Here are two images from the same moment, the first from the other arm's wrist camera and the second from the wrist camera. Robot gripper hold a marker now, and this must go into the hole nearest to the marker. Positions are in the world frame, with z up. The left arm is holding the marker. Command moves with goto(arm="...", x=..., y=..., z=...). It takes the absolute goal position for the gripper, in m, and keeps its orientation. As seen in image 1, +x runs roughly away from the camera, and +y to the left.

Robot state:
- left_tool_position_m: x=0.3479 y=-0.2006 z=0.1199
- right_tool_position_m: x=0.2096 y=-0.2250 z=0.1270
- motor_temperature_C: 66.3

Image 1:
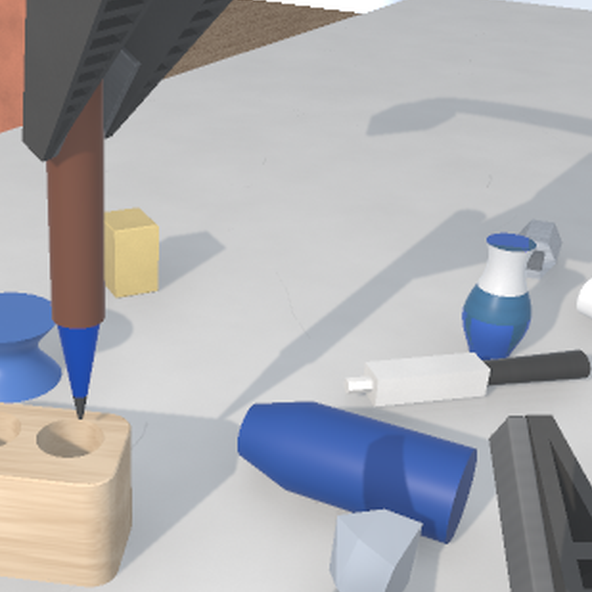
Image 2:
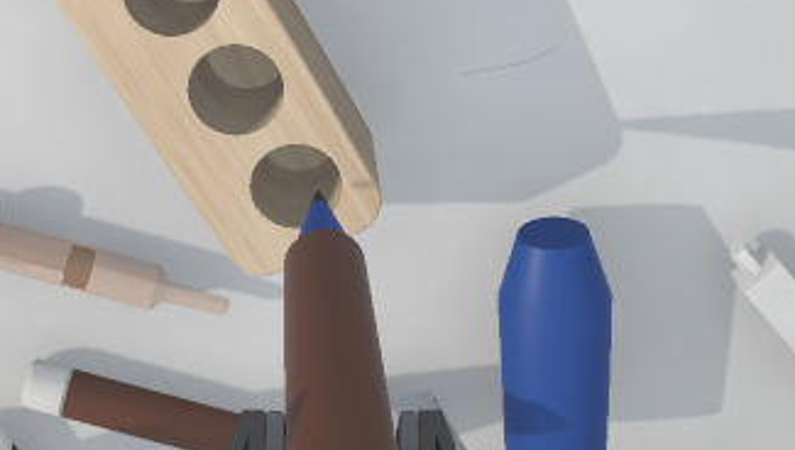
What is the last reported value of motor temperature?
66.3 C

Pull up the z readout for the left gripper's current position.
0.1199 m

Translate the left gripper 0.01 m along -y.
goto(arm="left", x=0.3479, y=-0.2106, z=0.1199)

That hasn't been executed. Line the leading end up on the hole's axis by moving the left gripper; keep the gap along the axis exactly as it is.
goto(arm="left", x=0.3442, y=-0.1978, z=0.1199)
